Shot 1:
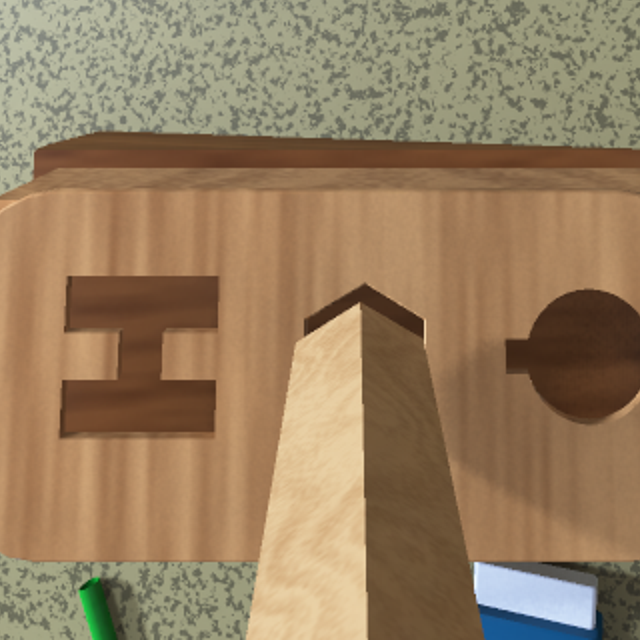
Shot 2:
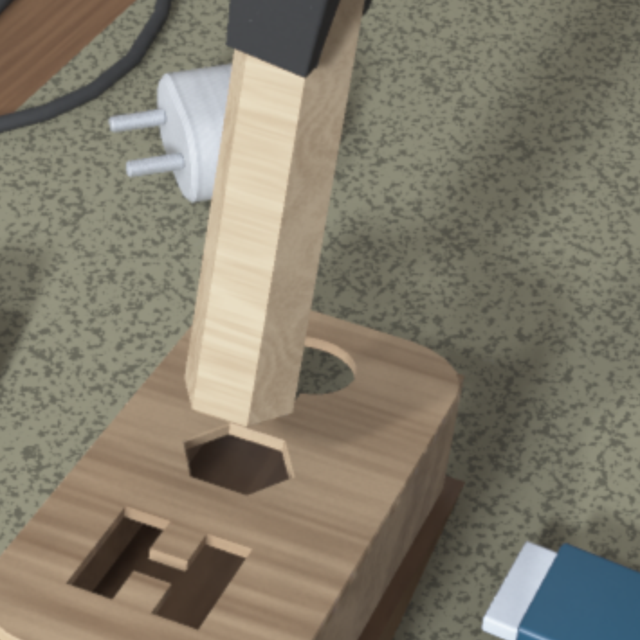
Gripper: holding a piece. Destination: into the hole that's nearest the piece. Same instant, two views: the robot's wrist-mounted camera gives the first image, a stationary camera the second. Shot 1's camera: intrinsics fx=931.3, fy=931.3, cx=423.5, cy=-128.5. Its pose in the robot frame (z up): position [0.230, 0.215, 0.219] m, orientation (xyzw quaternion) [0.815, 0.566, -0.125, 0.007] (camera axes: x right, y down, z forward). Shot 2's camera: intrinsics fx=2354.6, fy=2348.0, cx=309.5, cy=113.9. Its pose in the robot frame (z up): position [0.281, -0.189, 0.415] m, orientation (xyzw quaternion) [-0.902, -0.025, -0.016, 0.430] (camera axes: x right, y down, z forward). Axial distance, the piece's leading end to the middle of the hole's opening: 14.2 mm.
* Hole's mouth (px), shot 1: (365, 356)
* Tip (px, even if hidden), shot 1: (359, 377)
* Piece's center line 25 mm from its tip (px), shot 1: (360, 449)
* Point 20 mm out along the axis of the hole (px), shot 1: (357, 404)
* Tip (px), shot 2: (237, 400)
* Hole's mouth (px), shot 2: (238, 458)
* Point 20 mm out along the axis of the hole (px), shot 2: (249, 379)
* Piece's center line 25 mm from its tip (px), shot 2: (254, 294)
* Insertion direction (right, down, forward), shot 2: [-0.13, 0.88, 0.46]
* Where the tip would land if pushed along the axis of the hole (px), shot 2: (229, 455)
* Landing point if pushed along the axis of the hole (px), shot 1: (365, 345)
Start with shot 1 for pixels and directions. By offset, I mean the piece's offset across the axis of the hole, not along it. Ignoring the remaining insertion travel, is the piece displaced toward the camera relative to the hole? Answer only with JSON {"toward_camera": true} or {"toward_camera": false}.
{"toward_camera": true}
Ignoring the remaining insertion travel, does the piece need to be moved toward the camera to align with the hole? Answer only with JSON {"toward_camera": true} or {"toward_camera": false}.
{"toward_camera": false}
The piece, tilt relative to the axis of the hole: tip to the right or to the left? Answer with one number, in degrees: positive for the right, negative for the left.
-4
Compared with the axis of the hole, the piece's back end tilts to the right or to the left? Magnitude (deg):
4° right
